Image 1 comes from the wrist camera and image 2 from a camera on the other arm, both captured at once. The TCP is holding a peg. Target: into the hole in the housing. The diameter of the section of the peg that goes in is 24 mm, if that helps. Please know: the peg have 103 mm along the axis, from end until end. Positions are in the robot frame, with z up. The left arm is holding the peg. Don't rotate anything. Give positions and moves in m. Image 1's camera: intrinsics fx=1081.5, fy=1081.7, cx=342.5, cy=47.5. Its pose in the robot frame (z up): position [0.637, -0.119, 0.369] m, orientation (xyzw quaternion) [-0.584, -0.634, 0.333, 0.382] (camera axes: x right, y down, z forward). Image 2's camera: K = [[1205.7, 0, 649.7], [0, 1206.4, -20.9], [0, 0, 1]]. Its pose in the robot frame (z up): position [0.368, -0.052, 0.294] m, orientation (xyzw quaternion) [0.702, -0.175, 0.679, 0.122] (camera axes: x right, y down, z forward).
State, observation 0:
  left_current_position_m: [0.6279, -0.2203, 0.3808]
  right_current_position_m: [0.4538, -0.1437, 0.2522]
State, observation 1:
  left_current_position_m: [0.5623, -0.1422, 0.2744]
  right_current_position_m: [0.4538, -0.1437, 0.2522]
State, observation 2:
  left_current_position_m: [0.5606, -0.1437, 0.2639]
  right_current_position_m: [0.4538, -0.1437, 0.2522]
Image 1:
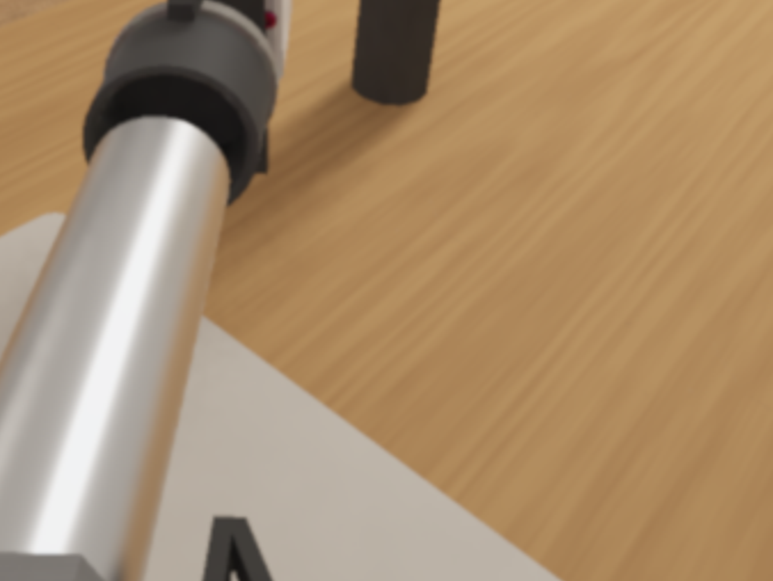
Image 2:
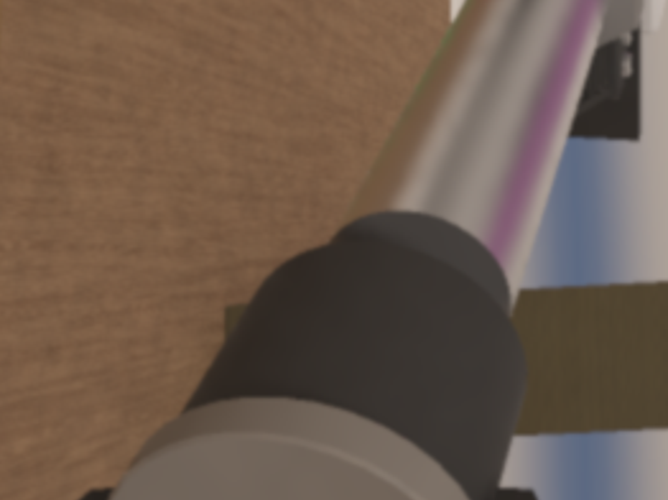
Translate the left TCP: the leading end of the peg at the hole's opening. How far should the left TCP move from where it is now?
[-0.0116, 0.0000, -0.0010]
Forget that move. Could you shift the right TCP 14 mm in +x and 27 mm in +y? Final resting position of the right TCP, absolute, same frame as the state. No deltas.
[0.4678, -0.1167, 0.2522]
